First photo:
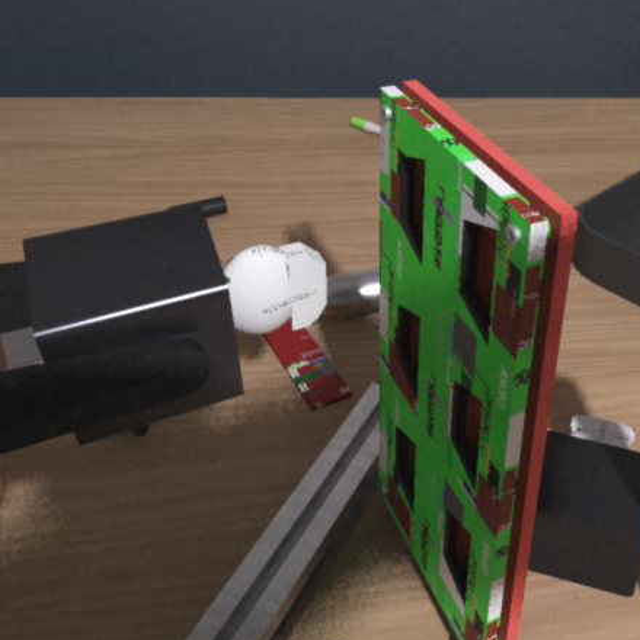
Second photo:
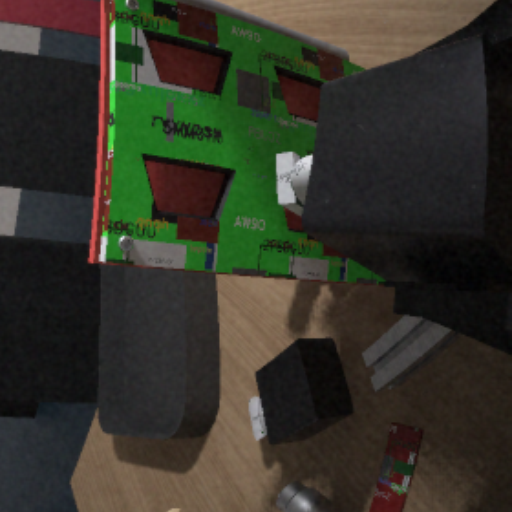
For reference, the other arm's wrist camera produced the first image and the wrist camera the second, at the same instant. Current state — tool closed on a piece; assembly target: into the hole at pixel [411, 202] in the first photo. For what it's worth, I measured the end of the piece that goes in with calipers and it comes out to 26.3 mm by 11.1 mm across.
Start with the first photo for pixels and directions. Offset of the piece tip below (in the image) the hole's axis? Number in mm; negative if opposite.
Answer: +14
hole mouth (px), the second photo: [190, 189]
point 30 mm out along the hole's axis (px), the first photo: [304, 223]
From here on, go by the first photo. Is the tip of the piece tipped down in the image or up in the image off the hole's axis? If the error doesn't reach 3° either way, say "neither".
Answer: neither
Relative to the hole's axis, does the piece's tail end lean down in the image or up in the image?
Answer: down
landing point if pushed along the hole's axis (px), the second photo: [239, 202]
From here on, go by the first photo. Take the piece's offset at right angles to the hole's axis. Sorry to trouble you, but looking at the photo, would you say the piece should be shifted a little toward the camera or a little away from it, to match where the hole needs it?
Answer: toward
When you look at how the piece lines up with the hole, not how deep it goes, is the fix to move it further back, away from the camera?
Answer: No
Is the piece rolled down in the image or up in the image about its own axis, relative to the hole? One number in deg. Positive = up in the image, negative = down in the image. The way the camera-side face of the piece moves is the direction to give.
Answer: -13.2
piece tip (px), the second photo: [293, 196]
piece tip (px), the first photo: [322, 274]
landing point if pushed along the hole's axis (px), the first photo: [407, 255]
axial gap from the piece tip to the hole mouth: 25 mm
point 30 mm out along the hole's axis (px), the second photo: [252, 177]
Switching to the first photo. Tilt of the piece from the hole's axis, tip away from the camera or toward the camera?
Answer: toward
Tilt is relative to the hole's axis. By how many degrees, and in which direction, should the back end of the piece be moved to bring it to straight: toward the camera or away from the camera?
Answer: 3.3°, toward the camera
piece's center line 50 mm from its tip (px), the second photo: [460, 186]
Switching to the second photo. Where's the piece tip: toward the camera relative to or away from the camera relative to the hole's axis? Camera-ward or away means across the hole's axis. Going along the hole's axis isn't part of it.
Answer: away
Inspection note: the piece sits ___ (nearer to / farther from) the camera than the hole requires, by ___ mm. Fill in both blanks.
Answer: Farther from, 18 mm
